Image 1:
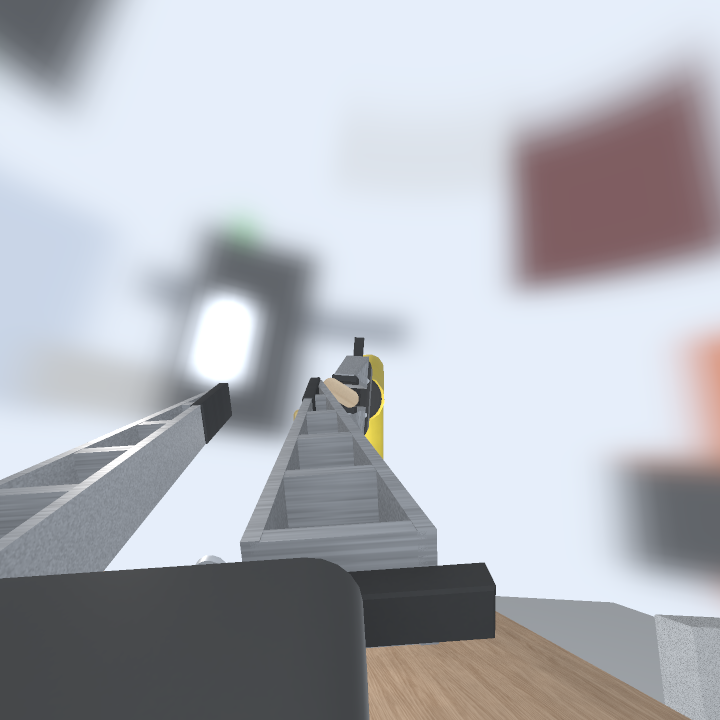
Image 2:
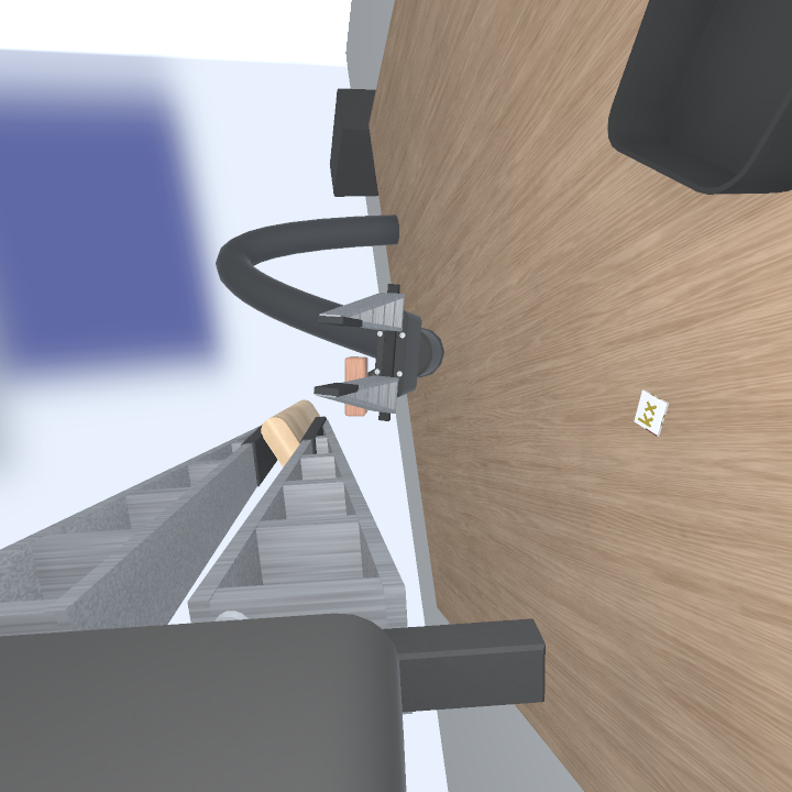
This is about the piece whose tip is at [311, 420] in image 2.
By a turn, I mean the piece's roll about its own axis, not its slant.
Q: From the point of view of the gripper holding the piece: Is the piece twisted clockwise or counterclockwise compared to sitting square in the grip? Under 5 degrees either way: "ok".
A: counterclockwise
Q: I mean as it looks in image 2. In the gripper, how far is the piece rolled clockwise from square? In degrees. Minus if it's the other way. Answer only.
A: -28.4
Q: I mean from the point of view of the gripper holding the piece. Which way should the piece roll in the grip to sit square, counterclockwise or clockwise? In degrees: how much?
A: 28.4 degrees clockwise
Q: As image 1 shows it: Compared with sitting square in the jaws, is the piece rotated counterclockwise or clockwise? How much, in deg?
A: 28.4 degrees clockwise
